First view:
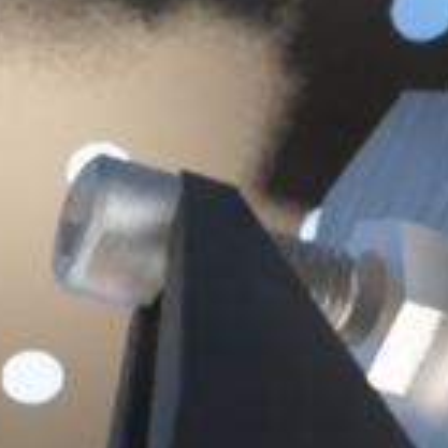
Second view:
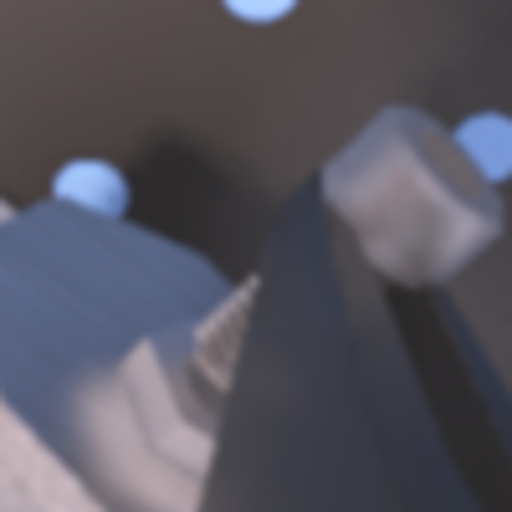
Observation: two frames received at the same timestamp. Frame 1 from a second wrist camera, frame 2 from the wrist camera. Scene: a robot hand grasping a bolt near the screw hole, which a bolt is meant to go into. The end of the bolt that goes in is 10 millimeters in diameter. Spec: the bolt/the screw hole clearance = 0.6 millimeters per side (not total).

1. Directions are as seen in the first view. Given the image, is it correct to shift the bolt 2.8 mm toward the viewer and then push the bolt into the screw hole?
No. Swing the bolt's back end 4 degrees away from the viewer, pivoting on its leading end. Then make that move, and guide it straight in.
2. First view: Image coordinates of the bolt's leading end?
(336, 292)
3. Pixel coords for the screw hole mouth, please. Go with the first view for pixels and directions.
(361, 297)
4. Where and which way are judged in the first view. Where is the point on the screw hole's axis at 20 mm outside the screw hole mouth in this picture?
(194, 248)
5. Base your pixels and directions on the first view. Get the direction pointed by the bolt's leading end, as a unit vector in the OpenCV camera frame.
[0.93, 0.29, 0.23]
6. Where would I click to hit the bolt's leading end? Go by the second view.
(229, 362)
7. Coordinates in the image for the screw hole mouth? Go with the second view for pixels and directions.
(227, 393)
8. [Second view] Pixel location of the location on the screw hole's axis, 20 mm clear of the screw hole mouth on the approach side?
(361, 266)
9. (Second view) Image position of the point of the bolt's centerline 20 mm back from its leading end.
(364, 242)
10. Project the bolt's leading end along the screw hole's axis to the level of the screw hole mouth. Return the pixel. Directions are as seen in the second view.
(218, 372)
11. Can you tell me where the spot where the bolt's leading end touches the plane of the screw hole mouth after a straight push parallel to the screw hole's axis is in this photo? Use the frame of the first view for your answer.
(350, 296)
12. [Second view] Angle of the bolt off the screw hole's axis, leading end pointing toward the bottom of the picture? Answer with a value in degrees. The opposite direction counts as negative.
-2
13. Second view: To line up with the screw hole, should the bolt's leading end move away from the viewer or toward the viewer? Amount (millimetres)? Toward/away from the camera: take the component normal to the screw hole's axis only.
1.7 mm toward
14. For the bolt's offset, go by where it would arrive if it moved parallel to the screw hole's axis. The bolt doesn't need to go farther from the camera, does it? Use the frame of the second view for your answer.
No, it doesn't.
